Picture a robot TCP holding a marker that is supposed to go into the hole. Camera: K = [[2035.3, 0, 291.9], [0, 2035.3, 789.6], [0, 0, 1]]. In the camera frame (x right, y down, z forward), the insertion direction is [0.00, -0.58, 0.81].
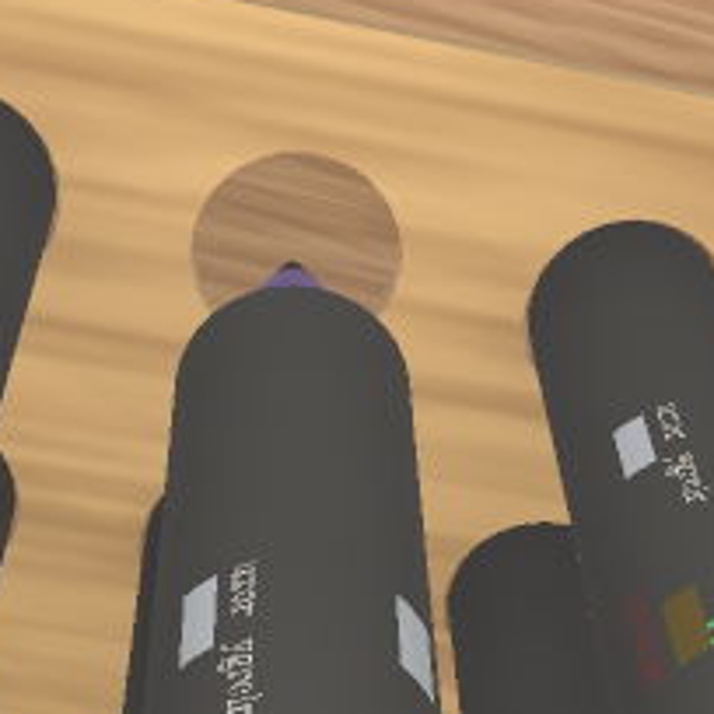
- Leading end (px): (292, 271)
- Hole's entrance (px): (296, 256)
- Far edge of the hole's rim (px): (295, 355)
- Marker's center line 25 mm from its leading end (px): (292, 408)
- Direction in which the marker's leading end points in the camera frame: [0.00, -0.62, 0.78]
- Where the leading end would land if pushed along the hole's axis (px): (292, 225)
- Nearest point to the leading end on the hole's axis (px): (295, 303)
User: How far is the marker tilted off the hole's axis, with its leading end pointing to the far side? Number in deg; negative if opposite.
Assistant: -3
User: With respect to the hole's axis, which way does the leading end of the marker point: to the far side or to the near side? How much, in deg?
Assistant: 3° to the near side
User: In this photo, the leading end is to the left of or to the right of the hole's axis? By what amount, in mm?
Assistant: 0 mm
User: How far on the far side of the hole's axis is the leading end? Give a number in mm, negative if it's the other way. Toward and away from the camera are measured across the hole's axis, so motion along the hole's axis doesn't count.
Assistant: -3
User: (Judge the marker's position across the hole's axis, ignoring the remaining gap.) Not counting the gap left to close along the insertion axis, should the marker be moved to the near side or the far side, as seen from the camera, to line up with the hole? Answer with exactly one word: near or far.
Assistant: far
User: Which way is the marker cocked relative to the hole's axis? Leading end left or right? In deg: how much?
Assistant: 0°
